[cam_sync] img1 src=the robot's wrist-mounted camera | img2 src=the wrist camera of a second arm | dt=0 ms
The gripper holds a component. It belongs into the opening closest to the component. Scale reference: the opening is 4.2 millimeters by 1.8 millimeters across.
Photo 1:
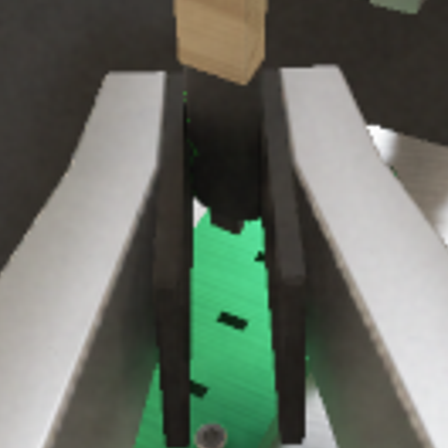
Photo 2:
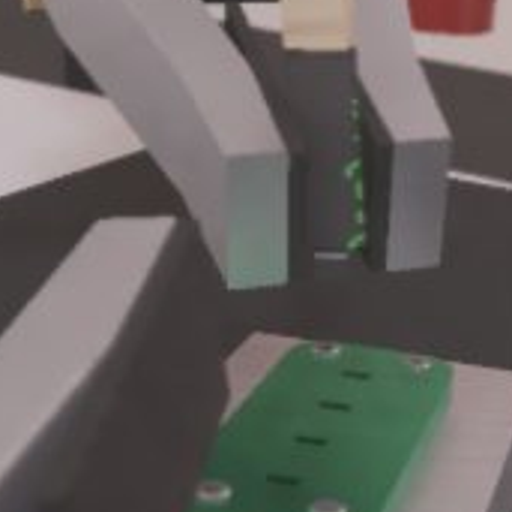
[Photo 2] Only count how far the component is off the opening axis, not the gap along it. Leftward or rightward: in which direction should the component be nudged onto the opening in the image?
Rightward

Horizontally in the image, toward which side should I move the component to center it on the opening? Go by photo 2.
The right.

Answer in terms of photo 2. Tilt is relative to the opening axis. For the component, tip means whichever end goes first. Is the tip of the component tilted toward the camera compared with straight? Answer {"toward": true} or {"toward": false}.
{"toward": true}

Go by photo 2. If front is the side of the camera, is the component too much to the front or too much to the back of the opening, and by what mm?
Too much to the front, 1.7 mm.

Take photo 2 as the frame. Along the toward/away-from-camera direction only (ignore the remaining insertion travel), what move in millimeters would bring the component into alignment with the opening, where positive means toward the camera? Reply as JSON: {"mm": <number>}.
{"mm": -1.7}

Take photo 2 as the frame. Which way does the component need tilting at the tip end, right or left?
Left

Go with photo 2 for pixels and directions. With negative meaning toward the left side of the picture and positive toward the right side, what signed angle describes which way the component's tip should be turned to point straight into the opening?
-6°
